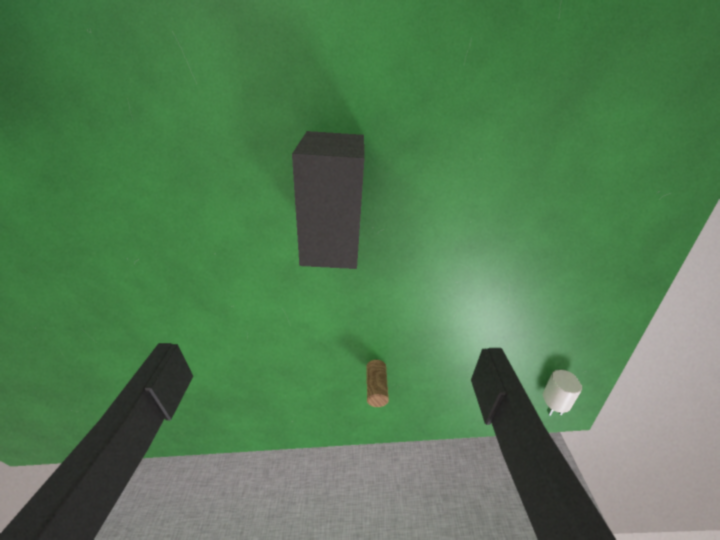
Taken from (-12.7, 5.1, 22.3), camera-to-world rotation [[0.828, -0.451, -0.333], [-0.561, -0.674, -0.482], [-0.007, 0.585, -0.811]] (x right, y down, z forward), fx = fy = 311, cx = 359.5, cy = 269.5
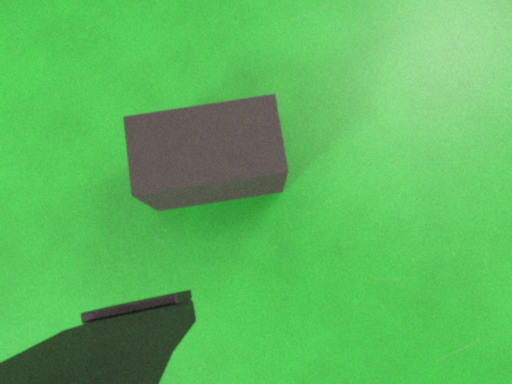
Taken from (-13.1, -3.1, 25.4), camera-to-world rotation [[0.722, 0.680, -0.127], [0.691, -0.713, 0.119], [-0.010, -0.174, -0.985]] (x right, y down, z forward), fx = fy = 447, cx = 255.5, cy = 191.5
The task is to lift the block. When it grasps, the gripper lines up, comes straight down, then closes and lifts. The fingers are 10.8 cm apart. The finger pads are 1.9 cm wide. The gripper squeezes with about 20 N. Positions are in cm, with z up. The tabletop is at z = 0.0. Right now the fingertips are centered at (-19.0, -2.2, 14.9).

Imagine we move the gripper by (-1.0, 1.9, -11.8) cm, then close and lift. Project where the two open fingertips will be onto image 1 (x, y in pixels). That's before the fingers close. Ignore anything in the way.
(234, 204) and (397, 206)

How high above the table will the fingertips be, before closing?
3.1 cm

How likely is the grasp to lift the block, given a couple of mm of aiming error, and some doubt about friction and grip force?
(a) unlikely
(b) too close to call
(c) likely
c

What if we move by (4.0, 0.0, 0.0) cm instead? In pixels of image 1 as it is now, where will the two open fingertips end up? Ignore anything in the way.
(263, 317) and (589, 322)

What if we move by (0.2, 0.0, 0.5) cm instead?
(184, 368) and (484, 372)
